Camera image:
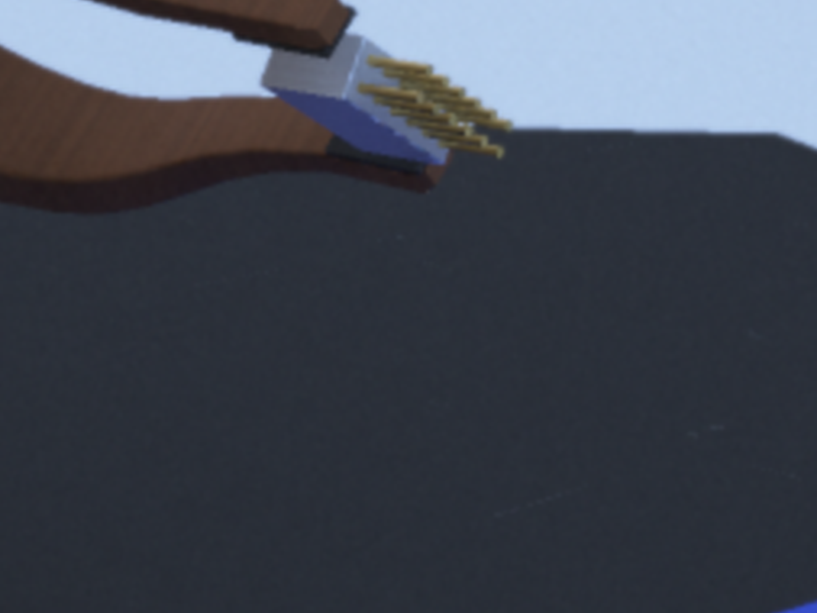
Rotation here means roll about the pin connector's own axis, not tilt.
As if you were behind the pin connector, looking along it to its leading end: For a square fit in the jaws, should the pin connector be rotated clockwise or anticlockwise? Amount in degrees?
Anticlockwise, 14°
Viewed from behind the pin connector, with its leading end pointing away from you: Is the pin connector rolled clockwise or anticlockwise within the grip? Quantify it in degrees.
Clockwise, 14°
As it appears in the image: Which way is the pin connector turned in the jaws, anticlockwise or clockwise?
Anticlockwise
